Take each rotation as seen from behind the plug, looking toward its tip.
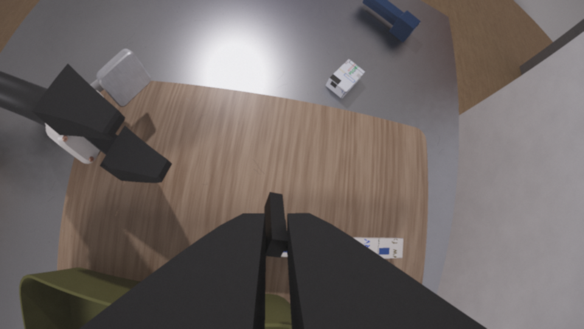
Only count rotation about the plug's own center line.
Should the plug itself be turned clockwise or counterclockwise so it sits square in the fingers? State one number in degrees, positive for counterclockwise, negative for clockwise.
16

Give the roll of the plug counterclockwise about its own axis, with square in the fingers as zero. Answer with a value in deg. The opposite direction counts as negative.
-16
